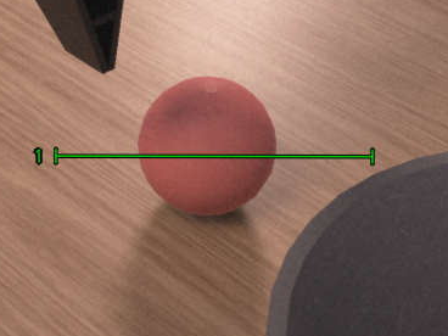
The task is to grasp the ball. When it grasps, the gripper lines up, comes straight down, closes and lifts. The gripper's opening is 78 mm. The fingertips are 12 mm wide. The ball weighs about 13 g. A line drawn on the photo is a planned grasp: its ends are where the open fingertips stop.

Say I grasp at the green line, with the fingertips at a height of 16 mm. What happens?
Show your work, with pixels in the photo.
Open fingertips: [55, 155] and [372, 156]
Way in: clear.
The fingers overlap it by 18 mm from their tips.
Width at the pads: 34 mm
Once gripped, the pads press on it head-on.
Weight: about 13 g
Center of mass: [207, 145], 4 mm horizontally from the middle of where it's gripped
The pads can hold that.
Answer: It's held firmly, and lifts cleanly.
